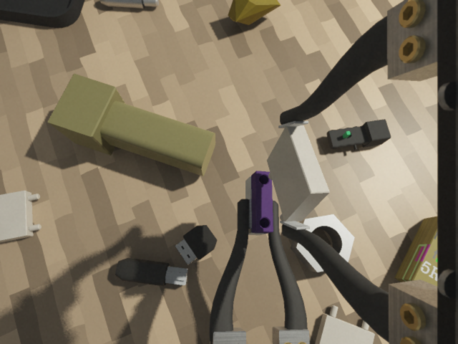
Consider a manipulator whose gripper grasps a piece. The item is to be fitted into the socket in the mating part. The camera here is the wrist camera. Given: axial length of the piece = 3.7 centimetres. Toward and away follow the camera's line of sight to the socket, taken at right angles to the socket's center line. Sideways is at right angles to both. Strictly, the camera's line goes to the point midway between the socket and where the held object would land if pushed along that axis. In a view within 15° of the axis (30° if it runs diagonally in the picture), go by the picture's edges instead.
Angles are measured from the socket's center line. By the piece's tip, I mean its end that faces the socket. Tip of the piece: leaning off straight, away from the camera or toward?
Toward
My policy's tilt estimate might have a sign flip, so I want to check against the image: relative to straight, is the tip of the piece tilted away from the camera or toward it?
The tip is tilted toward the camera.
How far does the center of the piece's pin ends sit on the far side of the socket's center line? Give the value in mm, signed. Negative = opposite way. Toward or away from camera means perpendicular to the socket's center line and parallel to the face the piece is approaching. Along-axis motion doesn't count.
+3
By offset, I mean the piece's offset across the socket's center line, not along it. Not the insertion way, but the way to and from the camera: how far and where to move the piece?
3 mm closer to the camera
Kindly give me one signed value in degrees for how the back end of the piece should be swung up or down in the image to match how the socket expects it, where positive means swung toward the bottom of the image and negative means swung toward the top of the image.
+15°
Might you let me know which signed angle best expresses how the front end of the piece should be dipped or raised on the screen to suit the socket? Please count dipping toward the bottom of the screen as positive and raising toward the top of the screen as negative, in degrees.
-15°
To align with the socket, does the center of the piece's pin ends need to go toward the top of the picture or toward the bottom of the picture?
Up
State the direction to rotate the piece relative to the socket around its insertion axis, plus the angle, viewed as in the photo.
clockwise, 7°
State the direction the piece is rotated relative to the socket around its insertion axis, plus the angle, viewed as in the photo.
counterclockwise, 7°
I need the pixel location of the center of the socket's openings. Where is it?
(264, 200)
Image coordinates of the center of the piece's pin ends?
(277, 197)
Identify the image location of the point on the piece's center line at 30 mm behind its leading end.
(300, 165)
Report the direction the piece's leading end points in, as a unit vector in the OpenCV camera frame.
[-0.21, 0.54, 0.81]
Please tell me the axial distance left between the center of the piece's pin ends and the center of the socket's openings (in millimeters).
11 mm
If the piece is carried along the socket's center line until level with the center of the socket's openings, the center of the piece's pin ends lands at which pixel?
(270, 201)
